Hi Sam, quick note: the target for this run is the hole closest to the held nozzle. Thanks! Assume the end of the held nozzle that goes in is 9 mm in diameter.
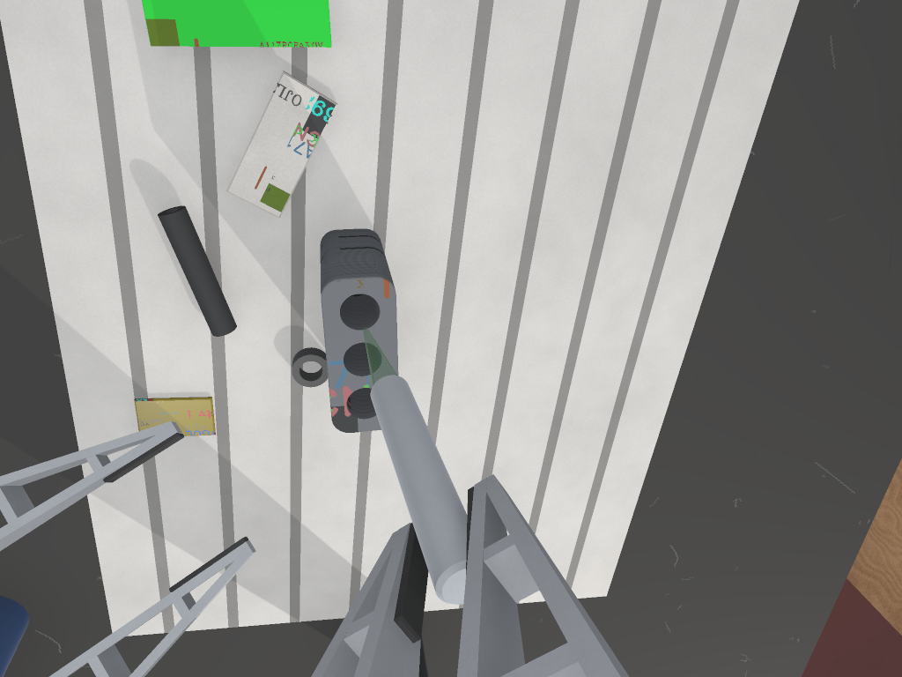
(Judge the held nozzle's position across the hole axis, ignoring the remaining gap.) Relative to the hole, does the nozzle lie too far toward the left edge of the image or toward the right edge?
It lies too far toward the right edge.

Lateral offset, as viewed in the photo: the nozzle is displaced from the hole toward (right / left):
Right

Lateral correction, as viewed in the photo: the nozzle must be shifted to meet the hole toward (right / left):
Left

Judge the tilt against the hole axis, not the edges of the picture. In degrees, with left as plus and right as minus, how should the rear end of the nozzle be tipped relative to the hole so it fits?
+6°

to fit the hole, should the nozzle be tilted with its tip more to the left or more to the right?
right

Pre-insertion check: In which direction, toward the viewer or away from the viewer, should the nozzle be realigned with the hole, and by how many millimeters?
Toward the viewer, 3.1 mm

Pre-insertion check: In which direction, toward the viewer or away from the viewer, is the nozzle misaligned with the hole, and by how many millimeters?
Away from the viewer, 3.1 mm

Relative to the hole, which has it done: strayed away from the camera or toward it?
away
